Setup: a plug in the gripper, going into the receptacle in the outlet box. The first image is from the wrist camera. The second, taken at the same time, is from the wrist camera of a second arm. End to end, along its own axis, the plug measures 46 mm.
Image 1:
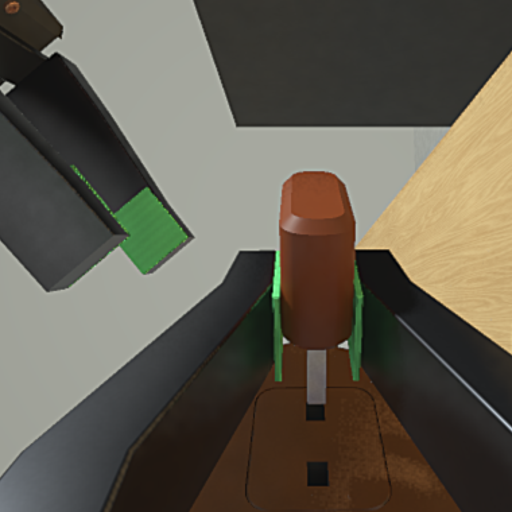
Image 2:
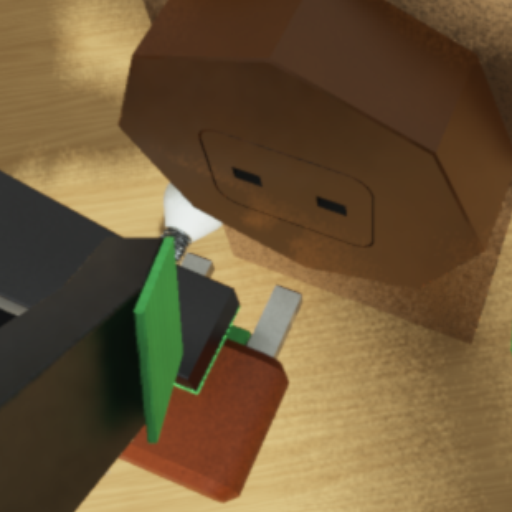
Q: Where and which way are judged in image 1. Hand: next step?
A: Shift the plug 1 mm to the right. Then push it straight in.
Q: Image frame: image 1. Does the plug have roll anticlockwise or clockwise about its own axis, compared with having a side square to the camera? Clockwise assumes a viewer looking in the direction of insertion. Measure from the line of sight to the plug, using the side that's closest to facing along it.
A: anticlockwise
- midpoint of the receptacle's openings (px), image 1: (316, 440)
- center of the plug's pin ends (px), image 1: (314, 366)
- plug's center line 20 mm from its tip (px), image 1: (314, 295)
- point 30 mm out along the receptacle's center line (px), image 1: (317, 344)
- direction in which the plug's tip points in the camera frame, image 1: [0.00, 0.93, 0.37]
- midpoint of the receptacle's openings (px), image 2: (288, 191)
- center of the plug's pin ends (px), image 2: (245, 275)
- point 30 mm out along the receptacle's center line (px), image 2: (233, 301)
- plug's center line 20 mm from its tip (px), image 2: (205, 355)
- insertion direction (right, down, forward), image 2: [0.38, -0.82, 0.43]
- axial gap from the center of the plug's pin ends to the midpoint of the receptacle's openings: 24 mm
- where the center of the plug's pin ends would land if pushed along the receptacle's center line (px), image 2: (288, 190)
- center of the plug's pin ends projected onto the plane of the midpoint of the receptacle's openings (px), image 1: (314, 440)
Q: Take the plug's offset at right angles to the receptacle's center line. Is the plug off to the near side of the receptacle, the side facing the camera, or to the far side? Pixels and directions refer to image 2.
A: near
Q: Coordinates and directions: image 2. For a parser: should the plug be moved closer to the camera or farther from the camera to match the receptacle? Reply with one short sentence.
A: It should be moved farther from the camera.
